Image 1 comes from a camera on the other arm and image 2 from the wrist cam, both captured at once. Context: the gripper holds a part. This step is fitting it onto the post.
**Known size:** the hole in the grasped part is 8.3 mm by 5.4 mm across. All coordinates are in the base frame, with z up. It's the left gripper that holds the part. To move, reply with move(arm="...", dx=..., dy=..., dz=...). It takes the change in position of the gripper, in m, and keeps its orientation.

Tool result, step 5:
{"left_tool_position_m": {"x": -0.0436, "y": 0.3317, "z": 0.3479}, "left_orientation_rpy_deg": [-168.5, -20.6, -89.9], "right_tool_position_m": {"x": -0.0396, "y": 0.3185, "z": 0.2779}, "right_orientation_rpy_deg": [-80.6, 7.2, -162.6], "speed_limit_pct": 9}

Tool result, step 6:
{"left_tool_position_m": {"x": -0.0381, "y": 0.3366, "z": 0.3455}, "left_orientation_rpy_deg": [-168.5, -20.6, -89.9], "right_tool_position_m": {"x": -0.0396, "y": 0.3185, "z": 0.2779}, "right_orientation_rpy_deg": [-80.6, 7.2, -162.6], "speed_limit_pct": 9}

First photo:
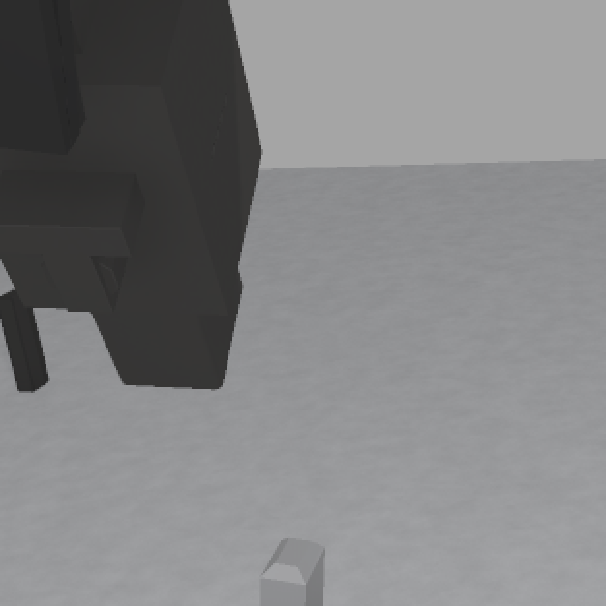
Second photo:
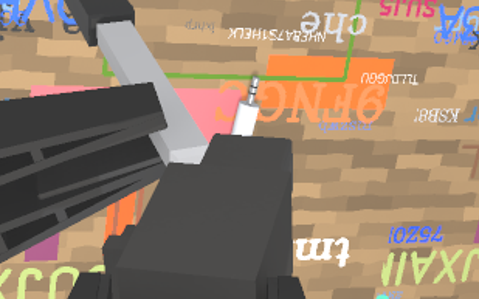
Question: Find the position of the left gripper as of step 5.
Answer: {"x": -0.0436, "y": 0.3317, "z": 0.3479}

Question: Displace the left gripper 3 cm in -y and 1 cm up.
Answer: move(arm="left", dx=0.0000, dy=-0.0300, dz=0.0100)
